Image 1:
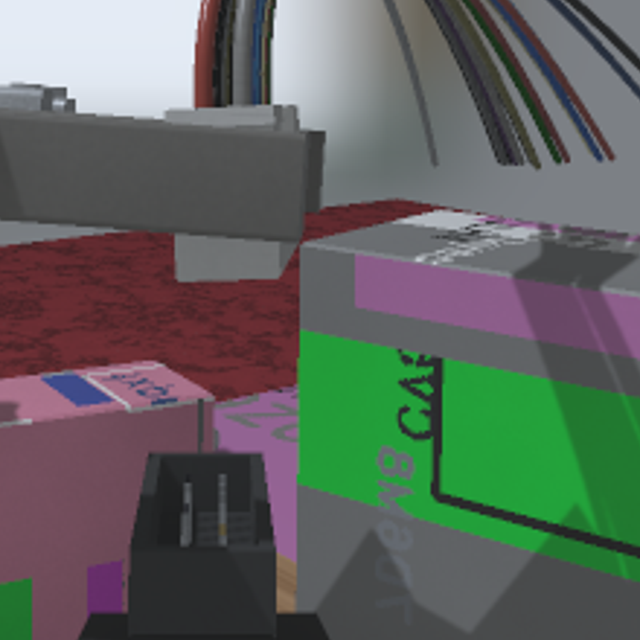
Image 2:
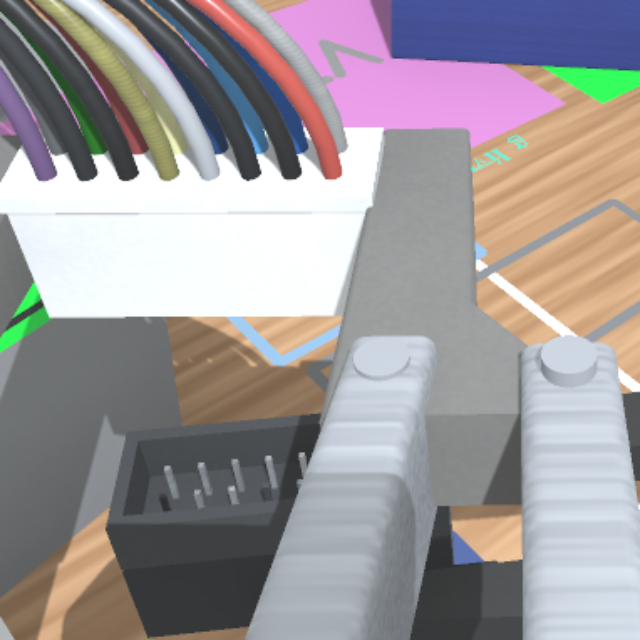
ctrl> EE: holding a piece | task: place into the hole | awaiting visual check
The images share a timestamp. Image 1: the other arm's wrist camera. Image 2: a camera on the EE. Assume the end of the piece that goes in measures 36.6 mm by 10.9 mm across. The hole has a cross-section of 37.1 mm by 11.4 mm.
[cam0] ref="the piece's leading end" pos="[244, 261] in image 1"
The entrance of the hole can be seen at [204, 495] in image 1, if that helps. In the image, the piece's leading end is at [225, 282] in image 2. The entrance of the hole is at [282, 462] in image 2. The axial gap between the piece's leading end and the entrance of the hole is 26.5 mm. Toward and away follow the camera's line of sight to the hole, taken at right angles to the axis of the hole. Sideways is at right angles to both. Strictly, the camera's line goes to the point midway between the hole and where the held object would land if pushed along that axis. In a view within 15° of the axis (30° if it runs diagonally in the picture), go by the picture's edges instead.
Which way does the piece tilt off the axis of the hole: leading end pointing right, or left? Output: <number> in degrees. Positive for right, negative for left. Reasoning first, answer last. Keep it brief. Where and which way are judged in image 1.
Leading end at [244, 261]
10 mm back along its center line: [240, 175]
If it were straight, that would be at [244, 175]
The difference has a component of 4.3 px left
At about 8.53 px/mm, that's 4.3 / 8.53 = 0.5 mm
Its tail end leans asin(0.5 / 10) = 3° that way, so its leading end points right
So: 3

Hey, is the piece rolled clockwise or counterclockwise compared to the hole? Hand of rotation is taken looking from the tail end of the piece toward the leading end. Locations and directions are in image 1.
clockwise

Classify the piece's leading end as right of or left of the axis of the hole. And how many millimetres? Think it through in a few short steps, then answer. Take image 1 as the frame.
Leading end at [244, 261], hole at [204, 495]
Gap along the axis ≈ 26.5 mm
Pushed straight in, it lands at [244, 488]
Its miss has a component of 40.4 px right
Scale that way ≈ 8.65 px/mm
Offset = 40.4 / 8.65 = 4.7 mm
So: right, 4.7 mm

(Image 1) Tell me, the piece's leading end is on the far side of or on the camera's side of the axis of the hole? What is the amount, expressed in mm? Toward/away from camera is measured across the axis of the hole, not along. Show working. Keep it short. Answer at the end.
Image 1: leading end at [244, 261], hole at [204, 495]
Image 2: leading end at [225, 282], hole at [282, 462]
Let g be the gap along the axis, d the offset away from image 1's camera, and s the offset to the right in image 1
s ≈ 4.7 mm
In image 1 it looks 26.3 mm out along the axis: 0.96 g + 0.26 d = 26.3
In image 2 it looks -1.7 mm across the axis (right is positive): -0.97 d + 0.24 s = -1.7
Solving: g = 26.6 mm, d = 2.9 mm
So: far side, 2.9 mm

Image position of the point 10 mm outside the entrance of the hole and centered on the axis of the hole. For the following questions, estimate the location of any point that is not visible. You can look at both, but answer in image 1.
[204, 407]

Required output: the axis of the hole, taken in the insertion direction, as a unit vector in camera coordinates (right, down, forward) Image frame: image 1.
[0.00, 1.00, -0.02]

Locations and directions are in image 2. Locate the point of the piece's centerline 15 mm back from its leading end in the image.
[200, 183]

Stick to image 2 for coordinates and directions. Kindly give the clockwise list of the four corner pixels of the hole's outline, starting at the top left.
[138, 440], [428, 412], [432, 484], [122, 516]

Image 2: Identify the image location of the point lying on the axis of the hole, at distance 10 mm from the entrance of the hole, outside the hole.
[270, 408]

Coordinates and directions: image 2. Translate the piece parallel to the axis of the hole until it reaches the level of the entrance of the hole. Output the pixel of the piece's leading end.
[261, 434]
